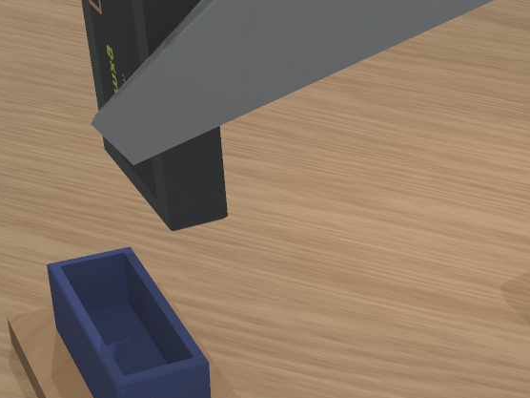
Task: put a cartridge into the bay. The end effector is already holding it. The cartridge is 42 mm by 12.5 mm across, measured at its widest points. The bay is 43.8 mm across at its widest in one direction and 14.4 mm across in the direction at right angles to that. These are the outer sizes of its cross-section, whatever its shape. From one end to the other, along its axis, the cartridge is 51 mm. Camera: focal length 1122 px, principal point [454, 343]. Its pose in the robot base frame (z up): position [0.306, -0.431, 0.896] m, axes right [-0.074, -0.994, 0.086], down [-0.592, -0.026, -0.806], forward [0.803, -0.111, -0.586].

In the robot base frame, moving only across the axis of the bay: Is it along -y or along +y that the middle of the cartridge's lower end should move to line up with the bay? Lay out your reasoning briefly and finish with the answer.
Move right ≈ -10.7 mm, along [0.19, -0.98, 0.00]
Move to the far side ≈ -22.0 mm, along [0.98, 0.19, 0.00]
y: -10.7 × -0.98 + -22.0 × 0.19 = 6.3 mm
Answer: +y
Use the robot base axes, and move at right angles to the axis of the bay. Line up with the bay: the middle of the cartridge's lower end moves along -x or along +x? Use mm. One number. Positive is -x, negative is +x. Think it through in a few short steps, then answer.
Move right ≈ -10.7 mm, along [0.19, -0.98, 0.00]
Move to the far side ≈ -22.0 mm, along [0.98, 0.19, 0.00]
x: -10.7 × 0.19 + -22.0 × 0.98 = -23.6 mm
Answer: 23.6
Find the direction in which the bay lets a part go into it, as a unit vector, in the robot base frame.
[0.00, 0.00, -1.00]
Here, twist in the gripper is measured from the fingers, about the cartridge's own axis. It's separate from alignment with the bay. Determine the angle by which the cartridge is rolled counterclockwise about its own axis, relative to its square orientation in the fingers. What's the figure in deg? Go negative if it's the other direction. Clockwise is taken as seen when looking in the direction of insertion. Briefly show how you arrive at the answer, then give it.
Across its bottom, its midline runs from [140, 190] to [187, 179]
Square in the fingers, that would run from [139, 184] to [188, 185]
So it's rolled about 30° counterclockwise
Answer: 30
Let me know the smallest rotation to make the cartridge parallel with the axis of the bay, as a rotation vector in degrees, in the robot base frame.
[3, 0, 0]
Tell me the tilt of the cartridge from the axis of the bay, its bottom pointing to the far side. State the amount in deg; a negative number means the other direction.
-1
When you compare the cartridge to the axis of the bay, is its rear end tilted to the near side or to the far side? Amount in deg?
far side, 1°
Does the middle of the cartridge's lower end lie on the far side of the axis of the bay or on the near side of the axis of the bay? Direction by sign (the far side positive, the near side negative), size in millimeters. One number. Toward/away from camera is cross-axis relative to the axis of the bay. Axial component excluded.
22.0
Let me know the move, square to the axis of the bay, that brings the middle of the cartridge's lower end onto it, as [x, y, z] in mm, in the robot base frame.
[-23.6, 6.4, 0.0]
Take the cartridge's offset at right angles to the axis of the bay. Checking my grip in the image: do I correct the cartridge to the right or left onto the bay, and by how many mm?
Left, 10.7 mm
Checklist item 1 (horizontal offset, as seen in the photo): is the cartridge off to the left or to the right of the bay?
Right
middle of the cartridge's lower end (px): [163, 184]
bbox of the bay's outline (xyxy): [60, 252, 193, 376]
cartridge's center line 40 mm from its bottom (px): [141, 5]
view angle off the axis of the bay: 56°
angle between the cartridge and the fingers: 51°
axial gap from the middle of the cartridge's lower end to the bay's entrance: 17.4 mm
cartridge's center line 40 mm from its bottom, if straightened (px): [150, 6]
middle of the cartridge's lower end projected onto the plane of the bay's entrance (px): [168, 252]
